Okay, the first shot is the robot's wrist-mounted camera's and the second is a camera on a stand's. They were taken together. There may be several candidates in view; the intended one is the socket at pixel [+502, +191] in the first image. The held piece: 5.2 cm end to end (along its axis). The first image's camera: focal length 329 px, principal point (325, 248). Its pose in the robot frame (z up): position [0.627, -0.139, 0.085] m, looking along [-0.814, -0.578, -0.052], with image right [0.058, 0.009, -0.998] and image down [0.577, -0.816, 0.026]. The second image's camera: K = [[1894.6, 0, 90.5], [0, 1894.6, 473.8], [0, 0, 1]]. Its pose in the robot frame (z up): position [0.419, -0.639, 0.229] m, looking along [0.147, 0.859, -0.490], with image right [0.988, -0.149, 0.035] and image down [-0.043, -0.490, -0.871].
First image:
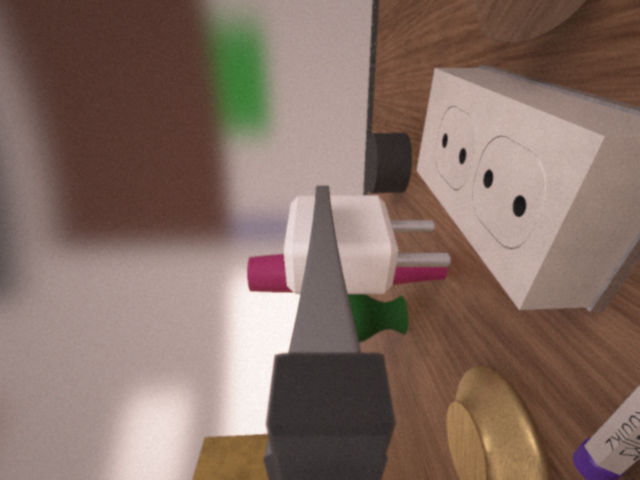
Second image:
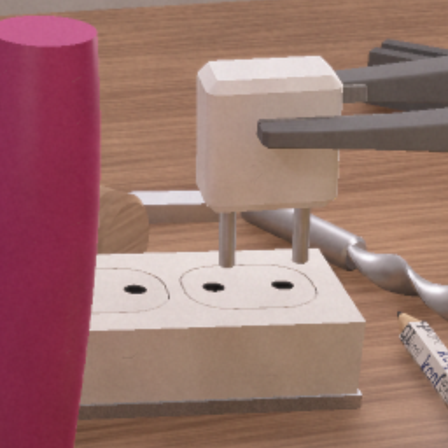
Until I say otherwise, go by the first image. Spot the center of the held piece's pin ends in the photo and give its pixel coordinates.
(440, 242)
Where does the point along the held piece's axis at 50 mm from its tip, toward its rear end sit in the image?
(293, 242)
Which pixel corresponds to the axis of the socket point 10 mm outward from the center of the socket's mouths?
(470, 192)
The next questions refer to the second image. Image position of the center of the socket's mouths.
(248, 286)
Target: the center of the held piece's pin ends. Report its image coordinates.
(263, 263)
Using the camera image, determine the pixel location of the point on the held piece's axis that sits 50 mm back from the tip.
(269, 74)
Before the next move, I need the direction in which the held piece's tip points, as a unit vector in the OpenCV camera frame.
[0.02, 0.86, 0.50]
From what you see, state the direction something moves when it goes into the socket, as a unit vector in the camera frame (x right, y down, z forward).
[-0.03, 0.87, 0.49]
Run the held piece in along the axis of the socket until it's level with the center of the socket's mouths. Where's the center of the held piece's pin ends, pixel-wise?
(259, 316)
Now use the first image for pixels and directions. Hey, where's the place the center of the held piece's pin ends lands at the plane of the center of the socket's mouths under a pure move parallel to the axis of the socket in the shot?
(482, 241)
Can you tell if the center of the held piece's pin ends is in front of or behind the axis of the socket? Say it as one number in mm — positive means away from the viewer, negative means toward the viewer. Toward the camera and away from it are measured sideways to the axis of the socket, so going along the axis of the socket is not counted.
11.1
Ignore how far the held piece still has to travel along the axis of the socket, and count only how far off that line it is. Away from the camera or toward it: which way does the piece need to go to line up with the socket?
toward
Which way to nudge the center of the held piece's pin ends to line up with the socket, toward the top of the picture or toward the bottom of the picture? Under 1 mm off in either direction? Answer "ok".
Up
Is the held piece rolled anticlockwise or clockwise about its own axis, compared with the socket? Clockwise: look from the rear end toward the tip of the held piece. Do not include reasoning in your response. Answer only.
Clockwise
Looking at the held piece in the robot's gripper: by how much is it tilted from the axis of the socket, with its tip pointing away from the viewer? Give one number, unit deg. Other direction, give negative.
-3
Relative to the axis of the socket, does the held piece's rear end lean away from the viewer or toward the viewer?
Away
